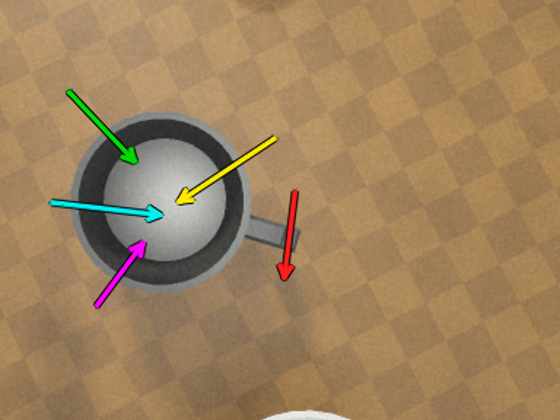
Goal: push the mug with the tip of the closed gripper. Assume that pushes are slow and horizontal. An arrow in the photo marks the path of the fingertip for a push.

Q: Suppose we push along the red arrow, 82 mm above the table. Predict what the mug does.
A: It slides, and turns clockwise by about 30° (seen from above).
